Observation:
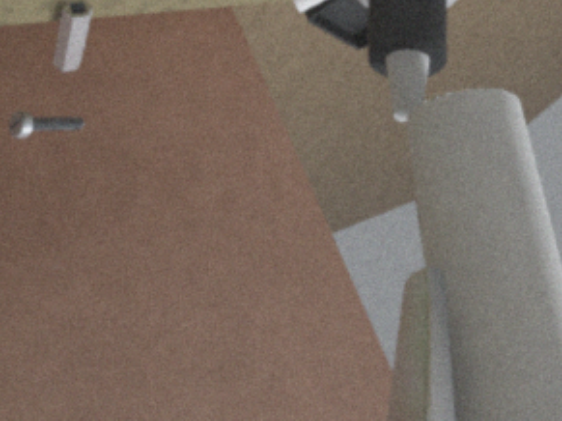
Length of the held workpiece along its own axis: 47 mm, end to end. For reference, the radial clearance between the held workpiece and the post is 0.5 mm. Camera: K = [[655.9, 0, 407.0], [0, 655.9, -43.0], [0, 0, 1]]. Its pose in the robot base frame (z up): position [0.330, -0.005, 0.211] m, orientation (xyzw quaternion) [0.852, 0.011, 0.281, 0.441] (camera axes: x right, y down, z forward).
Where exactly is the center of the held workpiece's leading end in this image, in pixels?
(462, 112)

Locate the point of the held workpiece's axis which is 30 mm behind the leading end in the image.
(505, 324)

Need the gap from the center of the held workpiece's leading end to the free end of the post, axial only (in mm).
1.6 mm

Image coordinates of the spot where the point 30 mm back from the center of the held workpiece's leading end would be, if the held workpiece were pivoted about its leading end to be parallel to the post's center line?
(475, 324)

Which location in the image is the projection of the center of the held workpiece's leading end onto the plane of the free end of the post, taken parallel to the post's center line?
(462, 103)

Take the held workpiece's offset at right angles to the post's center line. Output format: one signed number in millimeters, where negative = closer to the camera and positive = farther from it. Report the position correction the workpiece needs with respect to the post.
4.3

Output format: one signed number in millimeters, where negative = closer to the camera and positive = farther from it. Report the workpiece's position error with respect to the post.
-4.3

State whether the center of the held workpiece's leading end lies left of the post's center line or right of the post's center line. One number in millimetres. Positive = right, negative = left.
9.0

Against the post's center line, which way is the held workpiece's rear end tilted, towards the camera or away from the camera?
away

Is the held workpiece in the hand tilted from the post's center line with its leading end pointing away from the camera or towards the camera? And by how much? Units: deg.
towards, 5°

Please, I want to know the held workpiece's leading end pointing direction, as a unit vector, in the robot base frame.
[0.34, 0.04, -0.94]

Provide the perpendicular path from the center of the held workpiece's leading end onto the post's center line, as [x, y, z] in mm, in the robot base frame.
[-6.3, -6.9, -3.5]

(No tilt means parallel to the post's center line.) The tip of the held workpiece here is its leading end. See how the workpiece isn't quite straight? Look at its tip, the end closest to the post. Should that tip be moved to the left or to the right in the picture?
Right

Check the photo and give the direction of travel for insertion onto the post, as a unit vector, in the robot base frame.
[0.49, 0.00, -0.87]

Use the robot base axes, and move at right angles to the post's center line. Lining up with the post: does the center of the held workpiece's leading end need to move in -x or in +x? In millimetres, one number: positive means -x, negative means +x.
6.3
